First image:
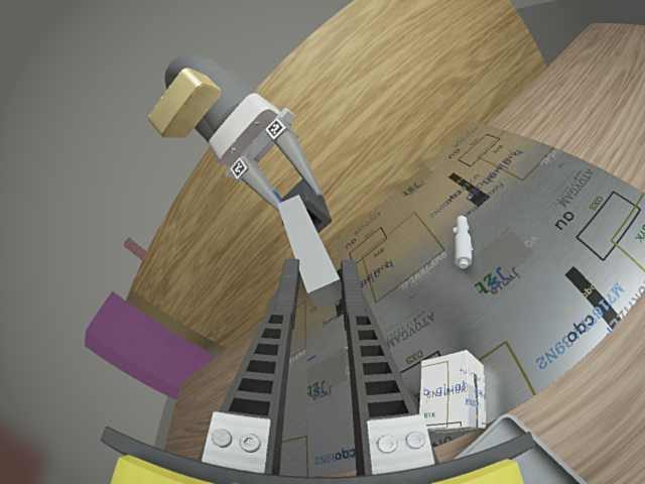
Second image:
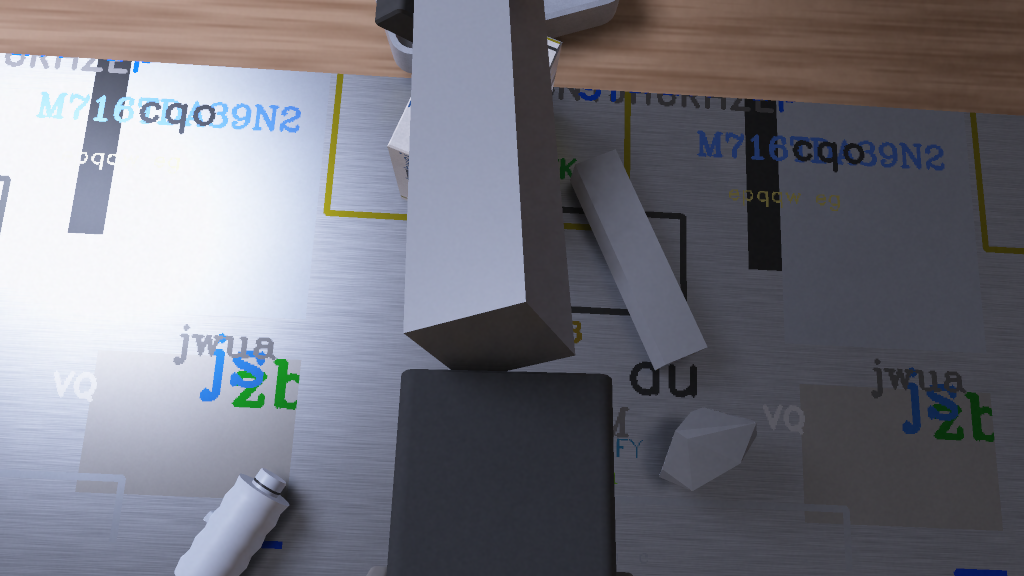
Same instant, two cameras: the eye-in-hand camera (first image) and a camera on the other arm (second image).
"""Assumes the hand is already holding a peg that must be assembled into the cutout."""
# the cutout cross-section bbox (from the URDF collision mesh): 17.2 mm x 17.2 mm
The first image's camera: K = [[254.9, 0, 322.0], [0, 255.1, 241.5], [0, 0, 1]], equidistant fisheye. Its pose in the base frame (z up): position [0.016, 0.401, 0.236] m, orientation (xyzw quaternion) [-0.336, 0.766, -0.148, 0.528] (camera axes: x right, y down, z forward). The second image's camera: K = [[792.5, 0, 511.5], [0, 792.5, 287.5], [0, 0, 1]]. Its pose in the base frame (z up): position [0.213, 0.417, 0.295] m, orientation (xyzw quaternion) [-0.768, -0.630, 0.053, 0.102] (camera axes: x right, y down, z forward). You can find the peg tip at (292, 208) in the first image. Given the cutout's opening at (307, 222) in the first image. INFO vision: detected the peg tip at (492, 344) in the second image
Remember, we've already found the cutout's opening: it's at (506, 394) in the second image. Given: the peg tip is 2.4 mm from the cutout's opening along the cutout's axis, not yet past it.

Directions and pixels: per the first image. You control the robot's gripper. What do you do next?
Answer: Swing the peg's rear end 9° left and 6° to the near side, pivoting on its leading end. Twist it 25° counterclockwise, as seen from its rear end. Move the peg 9.7 mm right and 15.7 mm to the far side. Then push it straight in.
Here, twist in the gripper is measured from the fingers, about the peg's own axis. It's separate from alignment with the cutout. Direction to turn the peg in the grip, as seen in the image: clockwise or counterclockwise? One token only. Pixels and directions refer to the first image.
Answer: clockwise
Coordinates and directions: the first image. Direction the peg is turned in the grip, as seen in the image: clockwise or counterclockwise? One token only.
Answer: counterclockwise
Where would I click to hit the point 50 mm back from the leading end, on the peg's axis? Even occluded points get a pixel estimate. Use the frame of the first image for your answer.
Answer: (310, 253)
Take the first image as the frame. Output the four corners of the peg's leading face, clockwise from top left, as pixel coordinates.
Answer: (277, 204), (299, 194), (306, 211), (285, 221)
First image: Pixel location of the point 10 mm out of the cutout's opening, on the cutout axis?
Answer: (308, 229)
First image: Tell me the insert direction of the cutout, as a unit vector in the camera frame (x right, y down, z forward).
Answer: [-0.15, -0.59, 0.79]
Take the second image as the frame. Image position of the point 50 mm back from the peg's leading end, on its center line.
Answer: (483, 68)
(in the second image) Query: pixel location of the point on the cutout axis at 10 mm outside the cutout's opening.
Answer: (507, 331)
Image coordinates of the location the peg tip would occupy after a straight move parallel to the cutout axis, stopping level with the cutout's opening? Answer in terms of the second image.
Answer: (491, 362)
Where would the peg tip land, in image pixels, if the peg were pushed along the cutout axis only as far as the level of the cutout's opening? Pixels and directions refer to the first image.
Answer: (292, 206)
